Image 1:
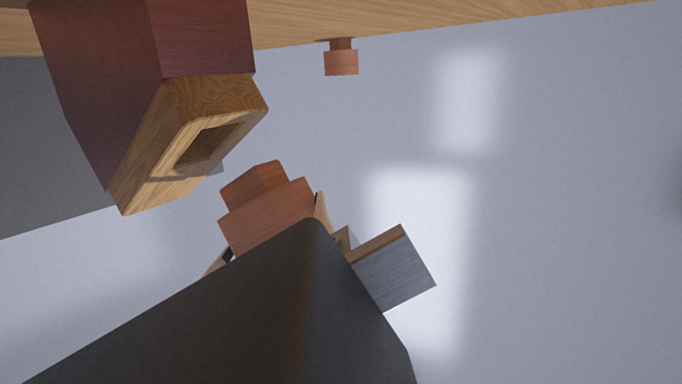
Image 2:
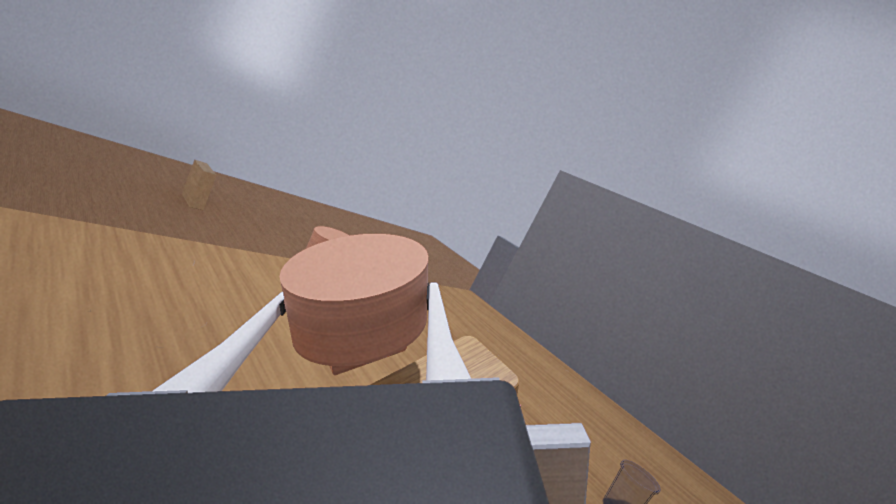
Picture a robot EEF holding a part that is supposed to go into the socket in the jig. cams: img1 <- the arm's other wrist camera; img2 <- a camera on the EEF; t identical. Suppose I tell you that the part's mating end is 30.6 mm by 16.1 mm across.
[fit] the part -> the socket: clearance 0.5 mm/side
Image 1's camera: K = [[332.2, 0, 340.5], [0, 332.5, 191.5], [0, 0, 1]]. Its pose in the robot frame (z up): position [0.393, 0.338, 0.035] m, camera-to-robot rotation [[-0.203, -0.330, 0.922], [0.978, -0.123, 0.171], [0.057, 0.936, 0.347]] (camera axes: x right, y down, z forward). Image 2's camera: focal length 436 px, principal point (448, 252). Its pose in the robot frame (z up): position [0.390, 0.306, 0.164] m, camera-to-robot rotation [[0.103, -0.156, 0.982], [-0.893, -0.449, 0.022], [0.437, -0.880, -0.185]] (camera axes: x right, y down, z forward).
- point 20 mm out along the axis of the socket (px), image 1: (231, 191)

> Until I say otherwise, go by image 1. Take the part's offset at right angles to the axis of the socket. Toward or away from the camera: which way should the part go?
Toward the camera

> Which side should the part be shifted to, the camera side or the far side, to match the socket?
The camera side, 32 mm.

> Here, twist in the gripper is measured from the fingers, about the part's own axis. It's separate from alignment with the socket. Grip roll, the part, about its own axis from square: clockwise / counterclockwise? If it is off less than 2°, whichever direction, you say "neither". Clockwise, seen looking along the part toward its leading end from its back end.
counterclockwise
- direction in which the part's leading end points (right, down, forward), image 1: [-0.45, -0.89, -0.02]
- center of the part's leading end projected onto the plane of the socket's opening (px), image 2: (366, 369)

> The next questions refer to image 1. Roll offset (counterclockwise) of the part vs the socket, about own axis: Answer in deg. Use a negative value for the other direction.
-6.8
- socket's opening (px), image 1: (207, 146)
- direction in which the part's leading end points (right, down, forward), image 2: [-0.04, 0.86, 0.52]

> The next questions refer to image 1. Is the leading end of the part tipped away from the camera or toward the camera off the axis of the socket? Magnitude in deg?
toward, 1.8°

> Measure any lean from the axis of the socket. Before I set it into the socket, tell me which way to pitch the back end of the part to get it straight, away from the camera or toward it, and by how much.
Toward the camera by 1.8°
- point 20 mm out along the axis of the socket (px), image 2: (340, 403)
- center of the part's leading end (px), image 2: (364, 350)
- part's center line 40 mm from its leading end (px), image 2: (357, 268)
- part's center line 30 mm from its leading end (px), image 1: (275, 228)
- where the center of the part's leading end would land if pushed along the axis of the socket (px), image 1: (237, 154)
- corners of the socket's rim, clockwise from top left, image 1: (203, 130), (243, 122), (210, 158), (173, 168)

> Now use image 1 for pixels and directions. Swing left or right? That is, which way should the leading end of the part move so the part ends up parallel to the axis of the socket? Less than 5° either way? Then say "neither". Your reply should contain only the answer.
neither
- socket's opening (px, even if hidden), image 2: (347, 440)
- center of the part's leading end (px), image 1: (247, 174)
